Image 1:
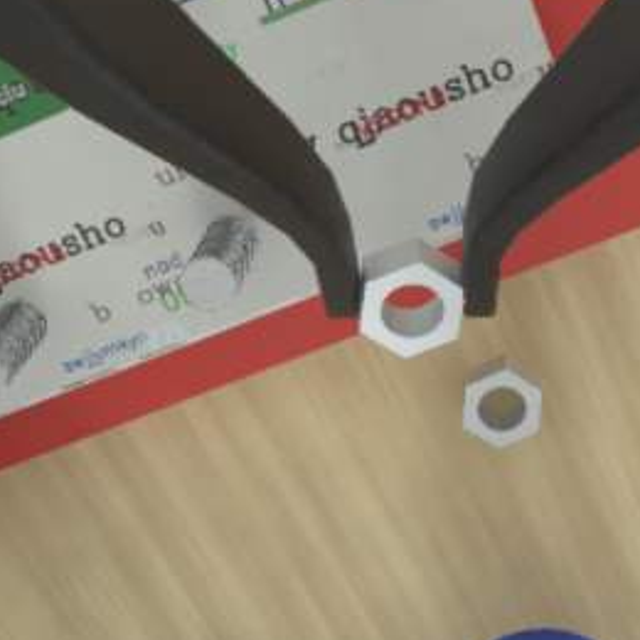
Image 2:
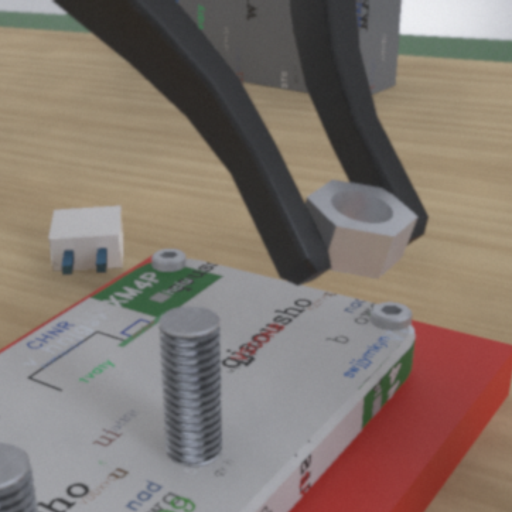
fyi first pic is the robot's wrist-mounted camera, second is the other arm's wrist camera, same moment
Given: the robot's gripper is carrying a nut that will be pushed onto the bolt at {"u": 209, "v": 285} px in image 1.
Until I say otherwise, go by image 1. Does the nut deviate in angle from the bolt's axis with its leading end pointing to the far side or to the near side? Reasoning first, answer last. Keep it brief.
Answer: Leading end at [408, 283]
10 mm back along its center line: [414, 325]
If it were straight, that would be at [406, 309]
The difference has a component of 14.1 px to the far side
At about 7.45 px/mm, that's 14.1 / 7.45 = 1.9 mm
Its rear end leans asin(1.9 / 10) = 11° that way, so its leading end points to the near side
Answer: Near side

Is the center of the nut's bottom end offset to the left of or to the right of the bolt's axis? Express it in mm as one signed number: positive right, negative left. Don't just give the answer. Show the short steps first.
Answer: Leading end at [408, 283], bolt at [209, 285]
Gap along the axis ≈ 1.7 mm
Pushed straight on, it lands at [409, 279]
Its miss has a component of 190.1 px right
Scale that way ≈ 7.53 px/mm
Offset = 190.1 / 7.53 = 25.2 mm
Answer: +25.2

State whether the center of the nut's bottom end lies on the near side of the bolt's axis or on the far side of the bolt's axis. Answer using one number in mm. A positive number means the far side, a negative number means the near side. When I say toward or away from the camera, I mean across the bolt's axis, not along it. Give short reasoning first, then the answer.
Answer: Image 1: leading end at [408, 283], bolt at [209, 285]
Image 2: leading end at [347, 249], bolt at [189, 319]
Let g be the gap along the axis, d the offset away from image 1's camera, and s the offset to the right in image 1
s ≈ 25.2 mm
In image 1 it looks -12.4 mm out along the axis: 0.37 g + 0.91 d - 0.18 s = -12.4
In image 2 it looks 8.8 mm out along the axis: 0.88 g - 0.46 d + 0.12 s = 8.8
Solving: g = 1.7 mm, d = -9.3 mm
Answer: -9.3

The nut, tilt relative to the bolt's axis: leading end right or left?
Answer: Left
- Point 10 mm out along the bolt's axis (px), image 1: [195, 311]
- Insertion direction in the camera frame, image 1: [-0.01, -0.44, 0.90]
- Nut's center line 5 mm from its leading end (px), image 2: [358, 218]
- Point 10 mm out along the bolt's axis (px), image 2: [186, 247]
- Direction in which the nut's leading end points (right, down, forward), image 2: [-0.11, 0.78, 0.62]
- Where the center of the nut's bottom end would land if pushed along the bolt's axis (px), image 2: [347, 260]
